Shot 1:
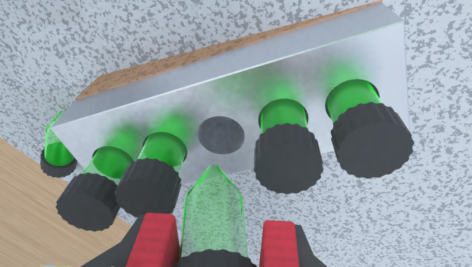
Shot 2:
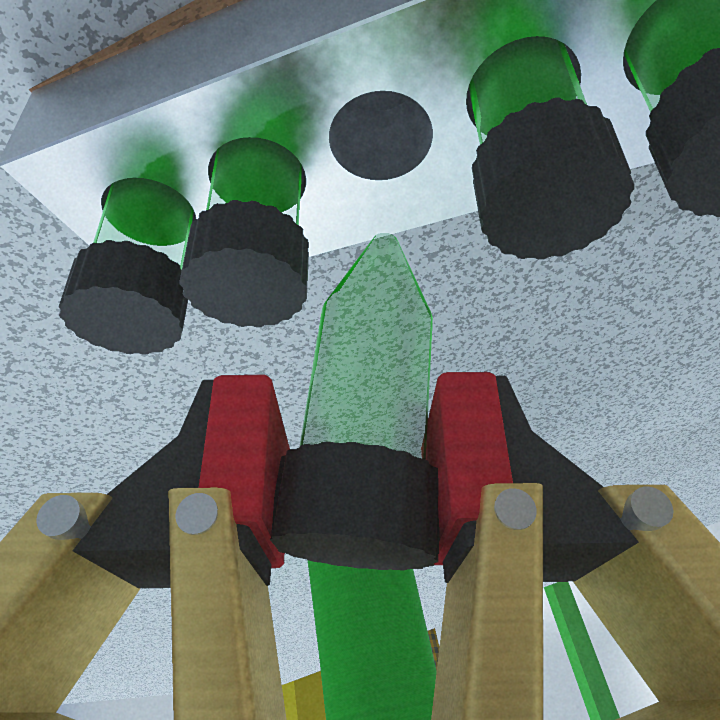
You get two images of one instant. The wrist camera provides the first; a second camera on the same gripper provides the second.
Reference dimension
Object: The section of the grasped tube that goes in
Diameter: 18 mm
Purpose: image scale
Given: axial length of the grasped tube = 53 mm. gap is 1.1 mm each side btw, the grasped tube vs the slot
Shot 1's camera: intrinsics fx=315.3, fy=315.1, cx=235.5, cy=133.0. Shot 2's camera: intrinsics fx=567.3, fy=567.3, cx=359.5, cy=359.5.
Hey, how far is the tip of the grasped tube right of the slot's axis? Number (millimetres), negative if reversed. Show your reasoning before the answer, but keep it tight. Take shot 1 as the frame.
Tip at (214, 169), slot at (221, 136)
Gap along the axis ≈ 24.1 mm
Pushed straight in, it lands at (220, 130)
Its miss has a component of 1.2 px left
Scale that way ≈ 2.37 px/mm
Offset = 1.2 / 2.37 = 0.5 mm
=> -0.5
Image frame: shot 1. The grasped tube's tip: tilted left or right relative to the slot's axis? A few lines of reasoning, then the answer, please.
Tip at (214, 169)
30 mm back along its center line: (213, 238)
If it were straight, that would be at (201, 241)
The difference has a component of 11.9 px right
At about 3.58 px/mm, that's 11.9 / 3.58 = 3.3 mm
Its tail end leans asin(3.3 / 30) = 6° that way, so its tip points left
=> left
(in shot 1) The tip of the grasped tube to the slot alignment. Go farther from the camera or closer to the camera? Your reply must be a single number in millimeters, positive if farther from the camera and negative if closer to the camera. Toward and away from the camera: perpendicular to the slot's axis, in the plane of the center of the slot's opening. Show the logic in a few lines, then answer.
Shot 1: tip at (214, 169), slot at (221, 136)
Shot 2: tip at (385, 241), slot at (380, 139)
Let g be the gap along the axis, d the offset away from shot 1's camera, and s the offset to the right in shot 1
s ≈ -0.5 mm
In shot 1 it looks 12.1 mm out along the axis: 0.6 g + 0.8 d = 12.1
In shot 2 it looks 16.8 mm out along the axis: 0.6 g - 0.78 d - 0.18 s = 16.8
Solving: g = 24.1 mm, d = -2.9 mm
=> 2.9
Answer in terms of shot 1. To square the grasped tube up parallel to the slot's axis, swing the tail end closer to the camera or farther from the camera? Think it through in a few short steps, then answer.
If it were straight, the grasped tube would be seen about 43° from end-on
It's seen about 39° from end-on
Its tail end leans 43 - 39 = 4° closer to the camera, so its tip points farther from the camera
=> farther
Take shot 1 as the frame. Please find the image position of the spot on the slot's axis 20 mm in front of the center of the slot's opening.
(215, 167)
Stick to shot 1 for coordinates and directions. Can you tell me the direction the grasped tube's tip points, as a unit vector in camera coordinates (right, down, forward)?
[-0.06, -0.54, 0.84]
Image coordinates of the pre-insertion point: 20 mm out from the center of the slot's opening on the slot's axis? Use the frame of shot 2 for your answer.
(384, 212)
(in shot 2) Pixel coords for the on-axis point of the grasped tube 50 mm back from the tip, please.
(354, 529)
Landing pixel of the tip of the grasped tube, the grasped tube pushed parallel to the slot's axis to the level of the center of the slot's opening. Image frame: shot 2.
(380, 151)
